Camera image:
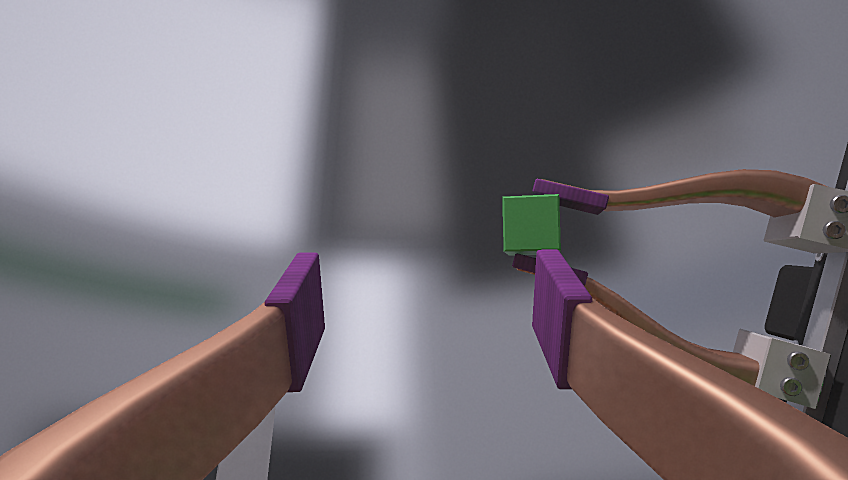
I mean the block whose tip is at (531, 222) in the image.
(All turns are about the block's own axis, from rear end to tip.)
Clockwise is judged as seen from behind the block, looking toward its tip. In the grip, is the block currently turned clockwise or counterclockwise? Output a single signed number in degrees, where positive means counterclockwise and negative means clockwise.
-16

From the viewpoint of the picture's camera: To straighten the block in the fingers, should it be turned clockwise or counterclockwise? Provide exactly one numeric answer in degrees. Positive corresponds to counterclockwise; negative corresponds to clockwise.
-16
